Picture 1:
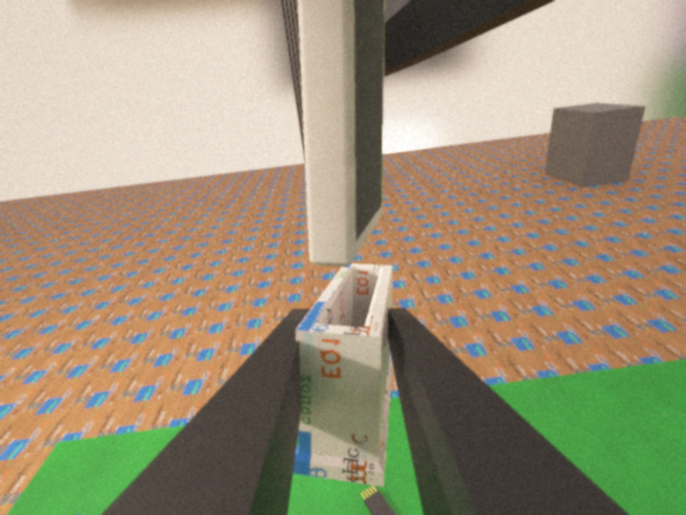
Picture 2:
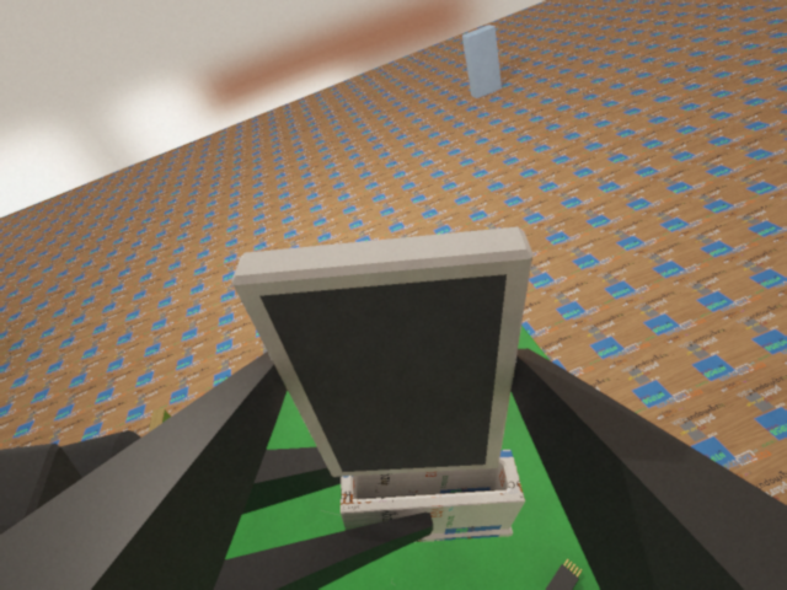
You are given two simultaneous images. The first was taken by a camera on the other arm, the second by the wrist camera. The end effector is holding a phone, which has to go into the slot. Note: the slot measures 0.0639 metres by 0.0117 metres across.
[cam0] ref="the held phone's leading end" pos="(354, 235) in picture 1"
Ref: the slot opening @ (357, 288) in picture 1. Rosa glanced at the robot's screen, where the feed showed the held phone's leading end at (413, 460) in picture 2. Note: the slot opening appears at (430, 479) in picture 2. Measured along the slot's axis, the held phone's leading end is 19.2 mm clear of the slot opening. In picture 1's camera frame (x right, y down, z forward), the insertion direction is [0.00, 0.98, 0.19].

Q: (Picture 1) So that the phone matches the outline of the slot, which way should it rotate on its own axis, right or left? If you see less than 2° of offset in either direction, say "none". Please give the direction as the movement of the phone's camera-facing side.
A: right
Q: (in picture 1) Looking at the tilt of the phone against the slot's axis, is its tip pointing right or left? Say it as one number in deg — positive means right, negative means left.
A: 1
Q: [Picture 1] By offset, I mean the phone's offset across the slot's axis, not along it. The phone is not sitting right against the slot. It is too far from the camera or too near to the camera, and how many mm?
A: Too near to the camera, by 7.3 mm.
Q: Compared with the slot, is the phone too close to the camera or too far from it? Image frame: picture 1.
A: Too close
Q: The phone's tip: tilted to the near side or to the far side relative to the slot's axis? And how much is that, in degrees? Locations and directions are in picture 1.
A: far side, 5°
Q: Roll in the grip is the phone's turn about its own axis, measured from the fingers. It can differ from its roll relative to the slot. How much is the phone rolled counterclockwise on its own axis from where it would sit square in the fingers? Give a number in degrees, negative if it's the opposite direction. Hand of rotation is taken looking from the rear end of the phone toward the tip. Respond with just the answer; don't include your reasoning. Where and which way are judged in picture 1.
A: 0
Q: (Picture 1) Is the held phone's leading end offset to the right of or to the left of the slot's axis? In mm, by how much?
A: left, 1.0 mm
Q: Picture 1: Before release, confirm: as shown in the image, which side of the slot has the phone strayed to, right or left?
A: Left
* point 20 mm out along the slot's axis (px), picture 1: (357, 230)
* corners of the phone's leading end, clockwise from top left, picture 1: (359, 216), (378, 217), (346, 267), (315, 265)
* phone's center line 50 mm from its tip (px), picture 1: (353, 56)
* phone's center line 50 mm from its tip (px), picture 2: (401, 388)
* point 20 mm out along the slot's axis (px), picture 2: (432, 458)
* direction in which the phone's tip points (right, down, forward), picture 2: [0.11, 0.71, 0.69]
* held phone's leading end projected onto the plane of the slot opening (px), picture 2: (412, 480)
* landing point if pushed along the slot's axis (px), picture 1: (354, 295)
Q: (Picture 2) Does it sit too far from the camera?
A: No.
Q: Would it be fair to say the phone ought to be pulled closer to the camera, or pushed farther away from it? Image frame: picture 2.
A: pushed
